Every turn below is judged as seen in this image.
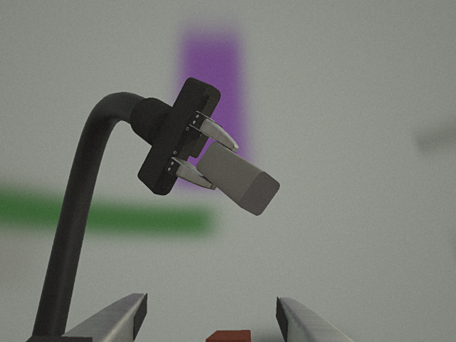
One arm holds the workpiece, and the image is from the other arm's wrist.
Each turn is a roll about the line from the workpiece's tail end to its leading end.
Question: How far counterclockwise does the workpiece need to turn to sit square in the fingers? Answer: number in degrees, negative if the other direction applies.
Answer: +7.5
